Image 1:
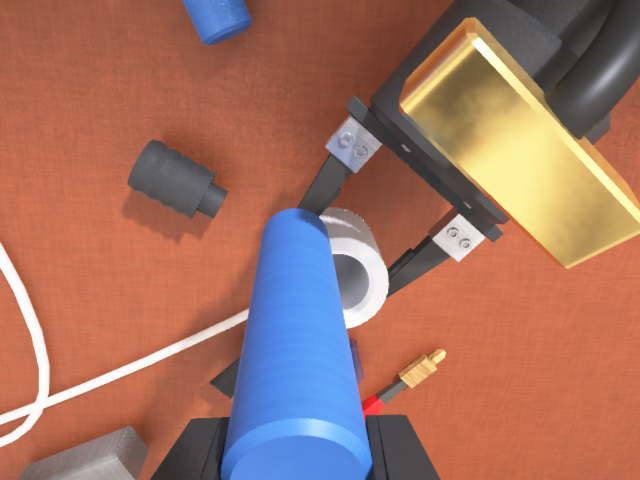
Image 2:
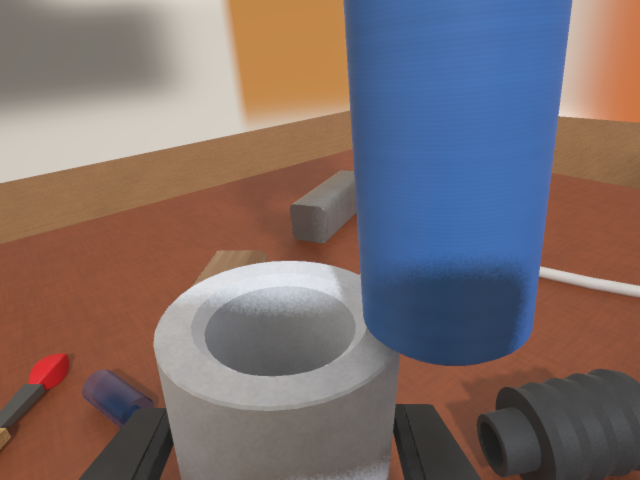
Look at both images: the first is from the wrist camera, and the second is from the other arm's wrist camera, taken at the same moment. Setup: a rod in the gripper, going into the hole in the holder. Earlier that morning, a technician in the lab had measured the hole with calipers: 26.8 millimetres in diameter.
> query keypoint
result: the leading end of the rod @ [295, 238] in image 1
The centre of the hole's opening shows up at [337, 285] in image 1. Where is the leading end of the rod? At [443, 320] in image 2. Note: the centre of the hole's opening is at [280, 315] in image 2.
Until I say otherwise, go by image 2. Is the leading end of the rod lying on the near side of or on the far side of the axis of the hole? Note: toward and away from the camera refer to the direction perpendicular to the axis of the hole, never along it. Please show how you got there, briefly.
Image 2: tip at [443, 320], hole at [280, 315]
Image 1: tip at [295, 238], hole at [337, 285]
Let g be the gap along the axis, d the offset away from image 2's camera, and s the offset to the right in image 2
s ≈ 27.8 mm
In image 2 it looks -2.7 mm out along the axis: 0.83 g + 0.55 d - 0.12 s = -2.7
In image 1 it looks -14.5 mm across the axis (right is positive): -0.81 d - 0.58 s = -14.5
Solving: g = 2.1 mm, d = -2.0 mm
Answer: near side

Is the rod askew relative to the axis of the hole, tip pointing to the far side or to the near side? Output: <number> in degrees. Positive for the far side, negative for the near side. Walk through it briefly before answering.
If it were straight, the rod would be seen about 56° from end-on
It's seen about 56° from end-on
Its back end leans 56 - 56 = 0°
Answer: 0

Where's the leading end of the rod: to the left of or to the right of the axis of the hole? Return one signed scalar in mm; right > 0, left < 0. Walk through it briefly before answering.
Tip at [443, 320], hole at [280, 315]
Gap along the axis ≈ 2.3 mm
Pushed straight in, it lands at [441, 331]
Its miss has a component of 161.4 px right
Scale that way ≈ 5.82 px/mm
Offset = 161.4 / 5.82 = 27.7 mm
Answer: 27.7
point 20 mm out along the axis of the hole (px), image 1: [340, 308]
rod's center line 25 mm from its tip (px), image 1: [295, 266]
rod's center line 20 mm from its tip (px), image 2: [446, 205]
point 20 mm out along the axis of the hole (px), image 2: [275, 209]
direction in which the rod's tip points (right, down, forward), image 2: [0.09, 0.92, 0.39]
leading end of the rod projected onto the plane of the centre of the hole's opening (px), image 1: [295, 236]
